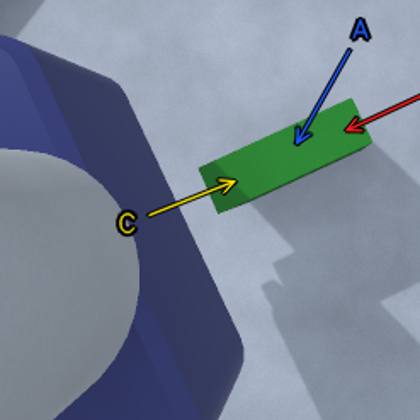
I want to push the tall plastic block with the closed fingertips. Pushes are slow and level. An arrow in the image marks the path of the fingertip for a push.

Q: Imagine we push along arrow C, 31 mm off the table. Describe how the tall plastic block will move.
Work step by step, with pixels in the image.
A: The push goes from [148, 215] to [234, 181].
In the image, it goes mostly right.
The center of mass is at [293, 157].
The push's line passes through the center of mass.
Pushing right, through the center of mass, slides it with almost no turn.
Answer: It slides along with almost no turn.
